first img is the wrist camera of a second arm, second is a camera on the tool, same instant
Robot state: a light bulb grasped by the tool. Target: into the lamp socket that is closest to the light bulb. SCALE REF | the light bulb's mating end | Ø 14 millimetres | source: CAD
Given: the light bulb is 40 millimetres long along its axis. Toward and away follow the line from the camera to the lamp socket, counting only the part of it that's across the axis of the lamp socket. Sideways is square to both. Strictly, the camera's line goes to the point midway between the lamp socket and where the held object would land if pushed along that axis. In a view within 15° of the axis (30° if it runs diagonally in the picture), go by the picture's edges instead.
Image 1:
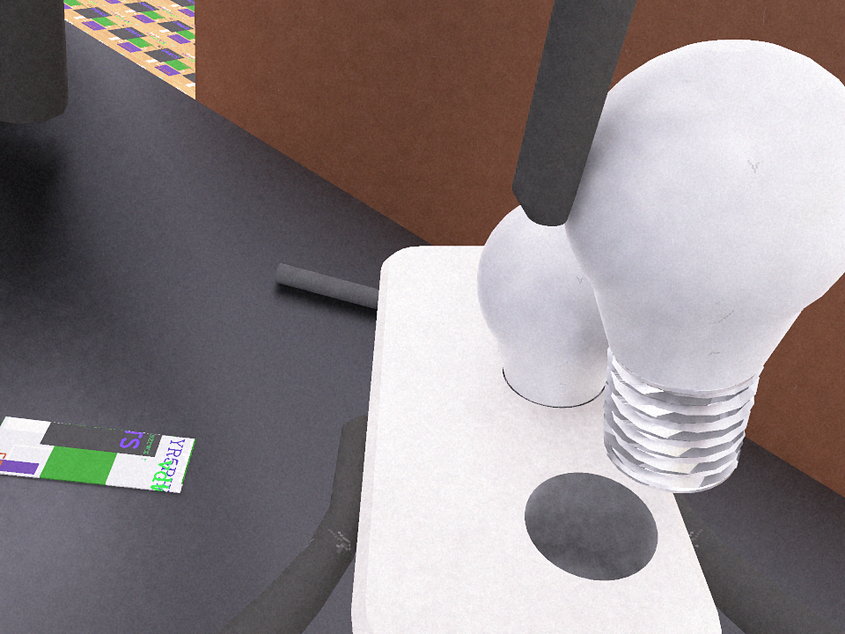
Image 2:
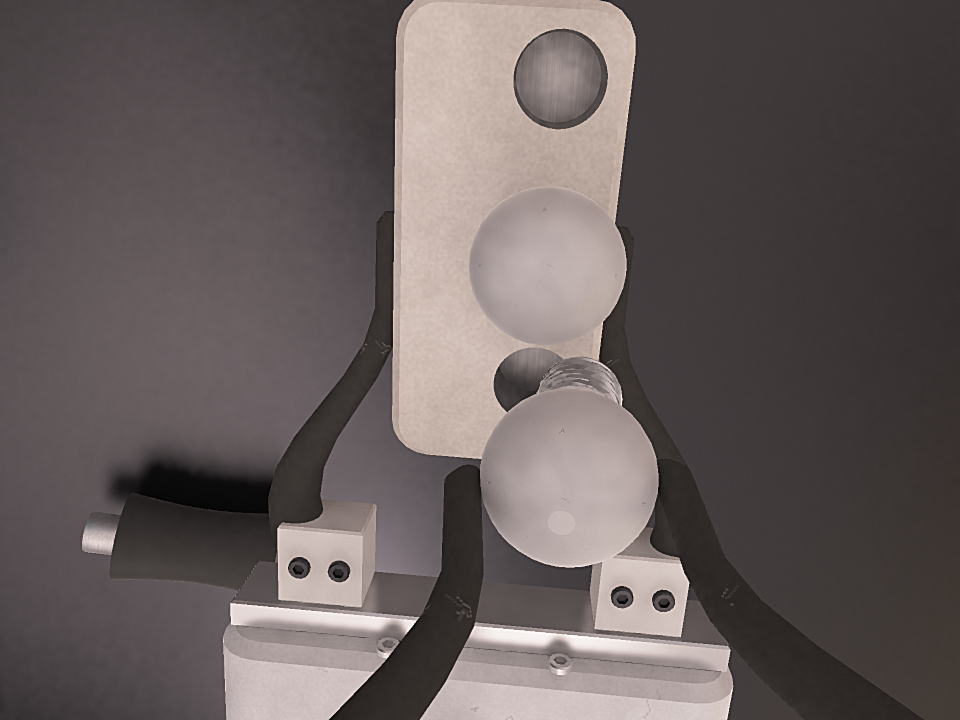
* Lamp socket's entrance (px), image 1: (590, 522)
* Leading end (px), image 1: (668, 446)
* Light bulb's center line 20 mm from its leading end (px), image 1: (693, 287)
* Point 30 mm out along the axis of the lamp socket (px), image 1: (643, 297)
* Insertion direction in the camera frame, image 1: [0.00, 0.80, 0.60]
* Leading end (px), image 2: (579, 393)
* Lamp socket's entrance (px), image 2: (533, 385)
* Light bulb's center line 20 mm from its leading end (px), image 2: (572, 446)
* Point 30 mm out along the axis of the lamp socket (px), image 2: (531, 467)
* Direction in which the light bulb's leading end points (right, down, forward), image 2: [0.18, -0.35, 0.92]
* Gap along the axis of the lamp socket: 9.0 mm
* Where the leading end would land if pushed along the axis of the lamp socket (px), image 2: (577, 373)
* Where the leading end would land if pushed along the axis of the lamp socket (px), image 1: (651, 501)
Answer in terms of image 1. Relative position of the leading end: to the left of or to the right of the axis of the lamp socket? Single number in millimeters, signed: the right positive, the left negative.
5.6
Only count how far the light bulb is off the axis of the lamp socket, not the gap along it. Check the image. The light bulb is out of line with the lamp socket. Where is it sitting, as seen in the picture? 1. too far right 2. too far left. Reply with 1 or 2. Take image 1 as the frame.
1
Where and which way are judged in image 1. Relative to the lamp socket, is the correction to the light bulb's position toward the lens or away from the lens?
Toward the lens
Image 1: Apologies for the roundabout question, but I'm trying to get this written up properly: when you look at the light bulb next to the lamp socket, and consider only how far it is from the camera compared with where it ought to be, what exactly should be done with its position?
Move it closer to the camera
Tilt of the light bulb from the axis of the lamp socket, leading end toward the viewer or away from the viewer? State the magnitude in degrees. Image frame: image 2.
2° away
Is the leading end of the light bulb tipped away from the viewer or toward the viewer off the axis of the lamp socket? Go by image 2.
Away
